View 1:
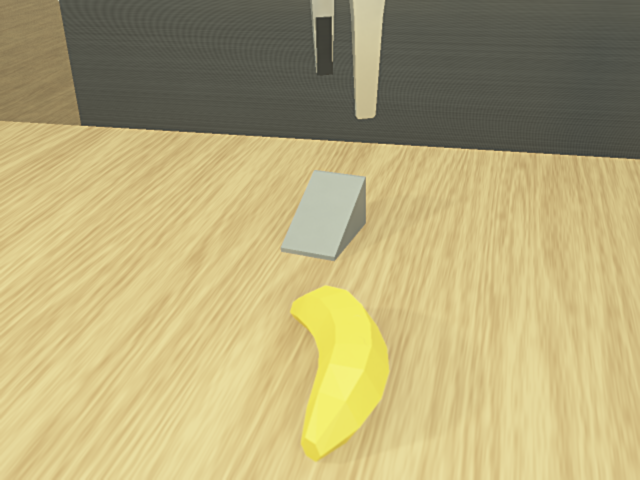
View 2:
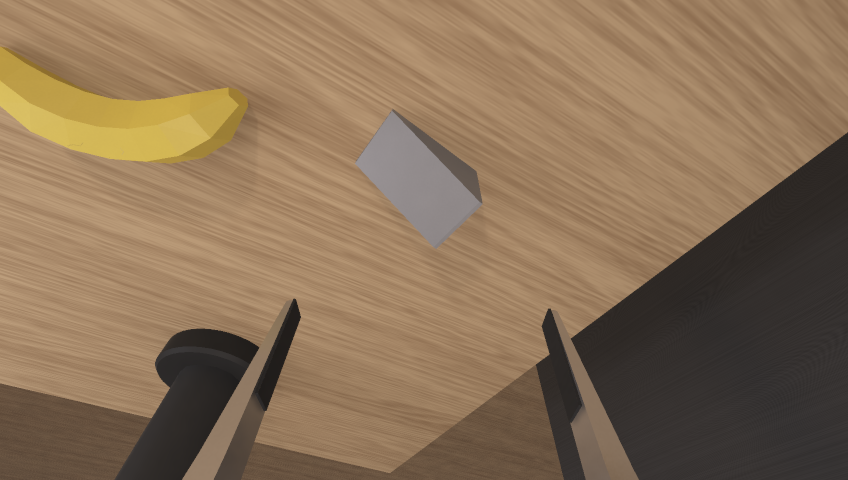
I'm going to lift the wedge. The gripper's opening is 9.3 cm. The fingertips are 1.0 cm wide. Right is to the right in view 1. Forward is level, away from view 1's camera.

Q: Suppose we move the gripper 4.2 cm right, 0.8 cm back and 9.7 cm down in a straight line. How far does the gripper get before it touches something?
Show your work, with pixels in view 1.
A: Path of the gripper's tip: (343, 94) to (410, 243)
Height above the table: 9.1 cm to -0.7 cm
After 9.9 cm, a finger hits the table at (376, 205).
Answer: About 9.9 cm
